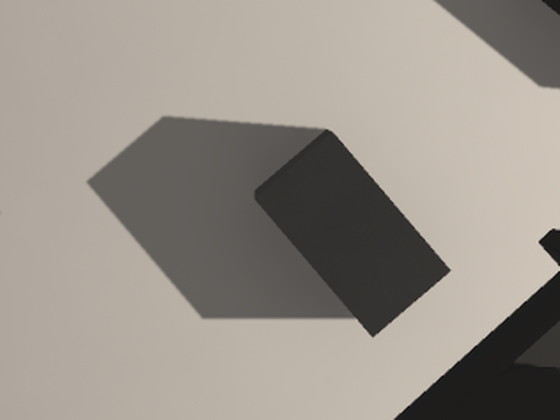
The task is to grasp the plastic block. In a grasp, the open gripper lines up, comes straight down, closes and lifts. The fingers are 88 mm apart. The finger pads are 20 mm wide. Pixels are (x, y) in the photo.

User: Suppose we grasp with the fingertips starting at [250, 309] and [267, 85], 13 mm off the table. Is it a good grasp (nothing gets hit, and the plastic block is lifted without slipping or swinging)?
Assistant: No.
